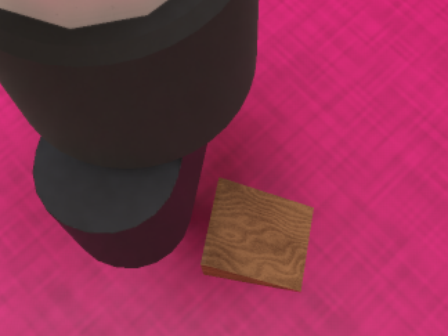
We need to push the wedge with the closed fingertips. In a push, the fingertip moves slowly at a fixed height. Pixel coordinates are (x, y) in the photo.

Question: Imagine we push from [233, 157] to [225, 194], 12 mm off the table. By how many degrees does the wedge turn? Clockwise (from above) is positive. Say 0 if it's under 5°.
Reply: -11
